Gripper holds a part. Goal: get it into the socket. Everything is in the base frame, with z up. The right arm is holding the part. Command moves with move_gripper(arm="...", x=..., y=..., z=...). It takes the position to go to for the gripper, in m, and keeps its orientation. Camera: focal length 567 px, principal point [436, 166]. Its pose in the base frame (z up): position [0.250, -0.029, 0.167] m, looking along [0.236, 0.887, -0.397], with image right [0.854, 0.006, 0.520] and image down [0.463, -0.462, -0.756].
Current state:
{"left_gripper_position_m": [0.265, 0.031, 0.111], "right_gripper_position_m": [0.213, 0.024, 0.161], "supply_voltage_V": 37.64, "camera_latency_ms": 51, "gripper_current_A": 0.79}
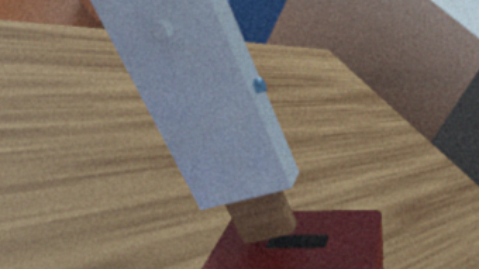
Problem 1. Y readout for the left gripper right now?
0.031
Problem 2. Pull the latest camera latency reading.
51 ms
